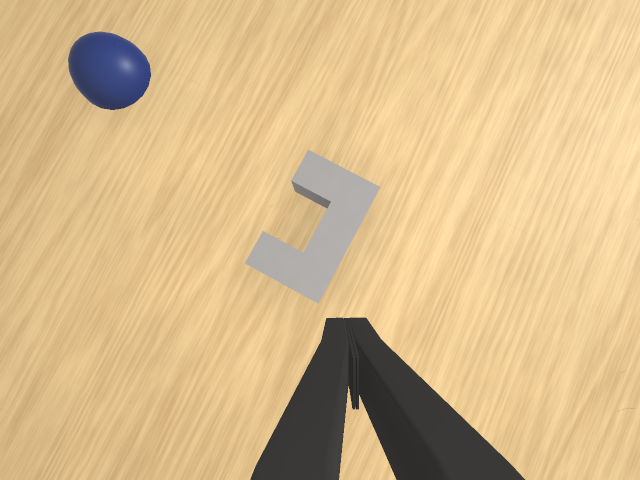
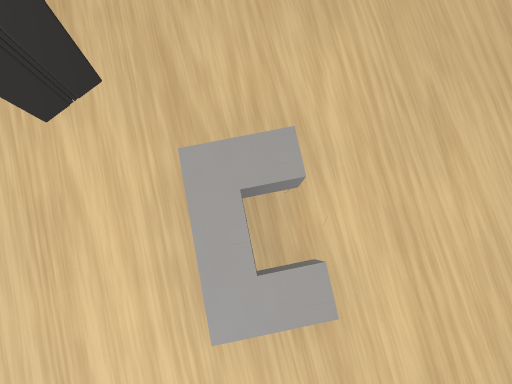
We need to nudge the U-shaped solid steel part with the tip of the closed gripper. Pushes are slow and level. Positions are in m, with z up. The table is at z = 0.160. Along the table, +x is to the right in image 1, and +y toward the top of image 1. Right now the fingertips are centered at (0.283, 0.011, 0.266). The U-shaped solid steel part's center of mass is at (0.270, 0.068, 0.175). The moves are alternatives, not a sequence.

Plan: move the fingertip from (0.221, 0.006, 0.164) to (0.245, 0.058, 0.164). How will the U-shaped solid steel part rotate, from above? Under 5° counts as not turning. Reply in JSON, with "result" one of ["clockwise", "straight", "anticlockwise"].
{"result": "clockwise"}

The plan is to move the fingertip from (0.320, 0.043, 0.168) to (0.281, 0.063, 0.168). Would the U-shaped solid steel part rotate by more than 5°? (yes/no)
no

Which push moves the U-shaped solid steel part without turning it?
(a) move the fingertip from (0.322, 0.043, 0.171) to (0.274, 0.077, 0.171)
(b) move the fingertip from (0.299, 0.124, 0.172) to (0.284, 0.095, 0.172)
(b)

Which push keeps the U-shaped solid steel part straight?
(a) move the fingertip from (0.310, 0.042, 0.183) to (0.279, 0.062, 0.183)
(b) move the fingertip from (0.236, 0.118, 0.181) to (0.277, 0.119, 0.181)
(a)

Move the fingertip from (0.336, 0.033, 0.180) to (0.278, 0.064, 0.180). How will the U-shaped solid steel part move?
It slides along with almost no turn.

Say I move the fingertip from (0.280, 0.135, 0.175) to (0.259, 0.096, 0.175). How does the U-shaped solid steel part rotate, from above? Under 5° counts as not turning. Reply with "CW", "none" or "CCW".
CCW

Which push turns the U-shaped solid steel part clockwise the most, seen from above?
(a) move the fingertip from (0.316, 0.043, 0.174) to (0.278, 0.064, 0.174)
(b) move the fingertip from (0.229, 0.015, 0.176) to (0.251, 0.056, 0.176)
(b)

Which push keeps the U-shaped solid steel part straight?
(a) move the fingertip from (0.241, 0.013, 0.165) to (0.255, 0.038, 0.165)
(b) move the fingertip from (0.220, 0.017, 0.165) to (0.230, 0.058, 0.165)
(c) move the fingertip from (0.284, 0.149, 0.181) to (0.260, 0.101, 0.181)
(a)

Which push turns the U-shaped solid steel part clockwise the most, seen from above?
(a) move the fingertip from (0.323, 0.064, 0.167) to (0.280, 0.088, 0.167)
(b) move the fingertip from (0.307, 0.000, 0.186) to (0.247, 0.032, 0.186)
(b)

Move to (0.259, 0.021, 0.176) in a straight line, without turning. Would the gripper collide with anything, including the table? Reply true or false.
true
